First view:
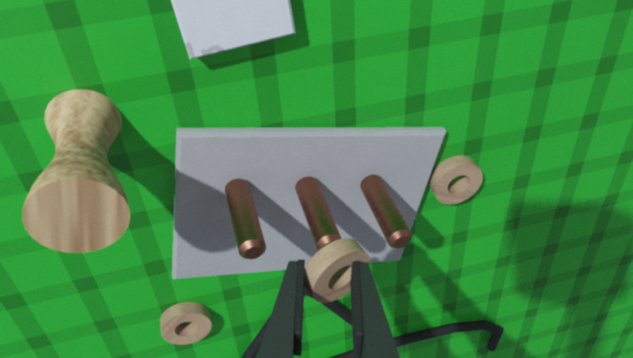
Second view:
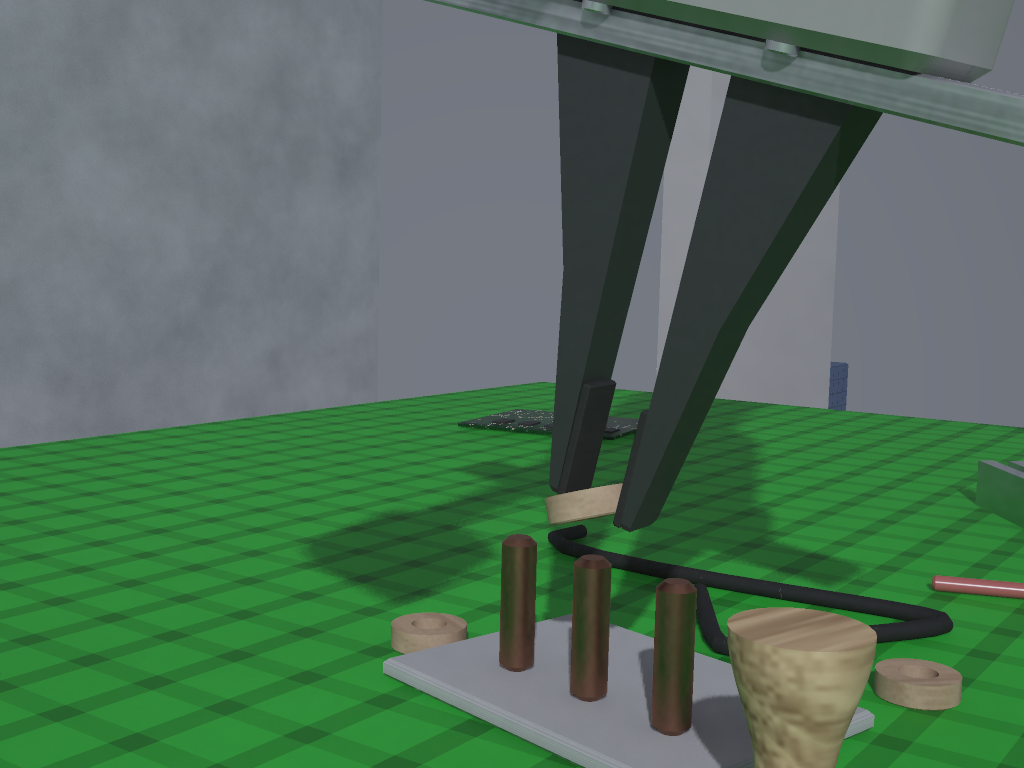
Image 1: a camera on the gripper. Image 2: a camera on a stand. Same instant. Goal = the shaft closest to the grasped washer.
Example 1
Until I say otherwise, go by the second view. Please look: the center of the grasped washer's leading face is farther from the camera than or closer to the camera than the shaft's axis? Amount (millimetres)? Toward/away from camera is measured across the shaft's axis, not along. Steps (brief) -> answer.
The second view: leading end at (594, 517), shaft at (592, 557)
The first view: leading end at (330, 263), shaft at (330, 247)
Let g be the gap along the axis, d the offset away from the second view's camera, and s the offset to the right in the second view
s ≈ 0.1 mm
In the second view it looks 7.0 mm out along the axis: 0.97 g + 0.24 d = 7.0
In the first view it looks 3.5 mm out along the axis: 0.75 g + 0.62 d + 0.21 s = 3.5
Solving: g = 8.3 mm, d = -4.5 mm
=> 4.5 mm closer
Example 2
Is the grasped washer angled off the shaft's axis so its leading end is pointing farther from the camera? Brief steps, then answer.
If it were straight, the grasped washer would be seen about 78° from end-on
It's seen about 91° from end-on
Its back end leans 91 - 78 = 13° farther from the camera, so its leading end points closer to the camera
=> no
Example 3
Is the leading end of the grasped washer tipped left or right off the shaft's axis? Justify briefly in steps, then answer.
Leading end at (594, 517)
10 mm back along its center line: (584, 462)
If it were straight, that would be at (596, 462)
The difference has a component of 12.2 px left
At about 5.65 px/mm, that's 12.2 / 5.65 = 2.2 mm
Its back end leans asin(2.2 / 10) = 13° that way, so its leading end points right
=> right
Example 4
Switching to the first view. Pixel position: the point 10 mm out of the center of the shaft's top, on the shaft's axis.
(342, 276)
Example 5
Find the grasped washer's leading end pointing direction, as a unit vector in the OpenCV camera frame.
[-0.55, -0.59, 0.60]
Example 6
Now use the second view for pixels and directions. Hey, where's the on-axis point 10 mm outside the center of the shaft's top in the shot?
(594, 503)
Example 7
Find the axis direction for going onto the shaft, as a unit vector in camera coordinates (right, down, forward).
[-0.02, 0.99, 0.10]
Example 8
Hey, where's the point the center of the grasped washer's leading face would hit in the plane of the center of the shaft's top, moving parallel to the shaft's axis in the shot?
(593, 563)
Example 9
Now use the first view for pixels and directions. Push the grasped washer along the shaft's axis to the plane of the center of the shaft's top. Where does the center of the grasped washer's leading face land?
(321, 239)
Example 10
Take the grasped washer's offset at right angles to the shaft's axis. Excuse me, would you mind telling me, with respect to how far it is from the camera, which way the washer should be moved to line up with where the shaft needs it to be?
Farther from the camera
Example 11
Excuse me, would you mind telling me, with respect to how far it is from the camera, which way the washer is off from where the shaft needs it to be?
Too near the camera
